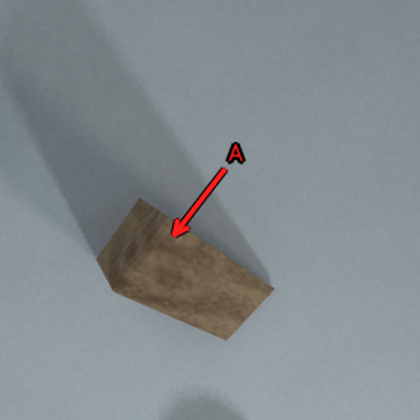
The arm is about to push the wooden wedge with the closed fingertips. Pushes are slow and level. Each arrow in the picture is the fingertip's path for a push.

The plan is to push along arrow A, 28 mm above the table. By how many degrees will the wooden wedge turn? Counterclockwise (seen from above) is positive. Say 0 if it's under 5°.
16
